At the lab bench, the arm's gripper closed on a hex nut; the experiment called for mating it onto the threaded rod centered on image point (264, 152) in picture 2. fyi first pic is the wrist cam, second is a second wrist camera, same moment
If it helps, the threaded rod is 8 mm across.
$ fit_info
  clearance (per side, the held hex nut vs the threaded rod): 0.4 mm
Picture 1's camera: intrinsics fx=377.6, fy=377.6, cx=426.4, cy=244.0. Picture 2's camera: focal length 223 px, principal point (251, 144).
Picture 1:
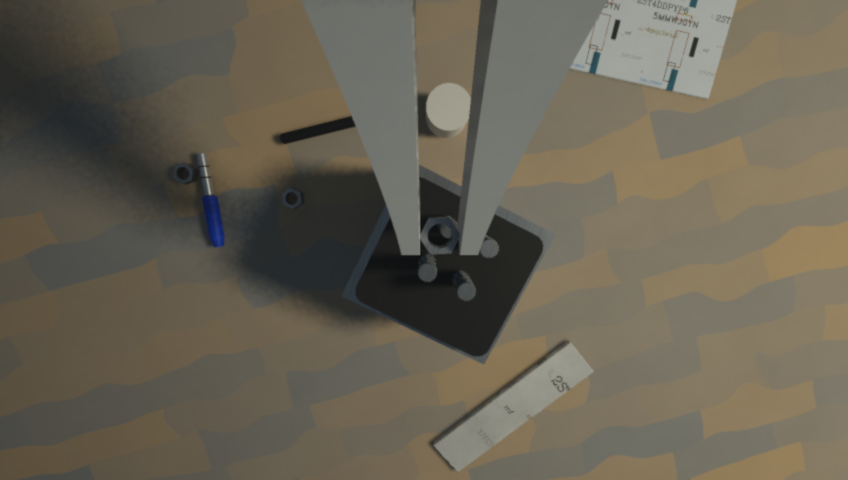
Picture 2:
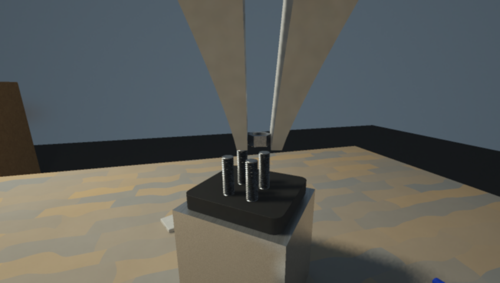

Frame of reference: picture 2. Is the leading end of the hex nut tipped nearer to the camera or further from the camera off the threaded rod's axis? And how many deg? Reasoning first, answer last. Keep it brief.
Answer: If it were straight, the hex nut would be seen about 75° from end-on
It's seen about 75° from end-on
Its tail end leans 75 - 75 = 0°
=> 0°
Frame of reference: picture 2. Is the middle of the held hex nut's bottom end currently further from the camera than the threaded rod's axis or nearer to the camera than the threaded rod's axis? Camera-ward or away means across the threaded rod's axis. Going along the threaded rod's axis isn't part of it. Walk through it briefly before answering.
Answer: Leading end at (259, 144), threaded rod at (264, 152)
Gap along the axis ≈ 9.9 mm
Pushed straight on, it lands at (259, 159)
Its miss has a component of 7.5 px nearer to the camera
Scale that way ≈ 0.45 px/mm
Offset = 7.5 / 0.45 = 16.7 mm
=> Nearer
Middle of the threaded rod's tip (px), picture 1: (427, 272)
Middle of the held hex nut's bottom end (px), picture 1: (439, 234)
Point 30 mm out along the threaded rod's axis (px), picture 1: (427, 291)
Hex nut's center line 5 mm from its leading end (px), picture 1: (439, 235)
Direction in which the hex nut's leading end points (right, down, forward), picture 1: [0.00, -0.13, 0.99]
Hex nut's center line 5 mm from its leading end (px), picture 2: (259, 136)
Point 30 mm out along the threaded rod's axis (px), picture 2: (264, 109)
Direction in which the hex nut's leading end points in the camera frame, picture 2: [0.00, 0.97, 0.25]
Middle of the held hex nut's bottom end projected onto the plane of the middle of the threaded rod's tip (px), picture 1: (438, 231)
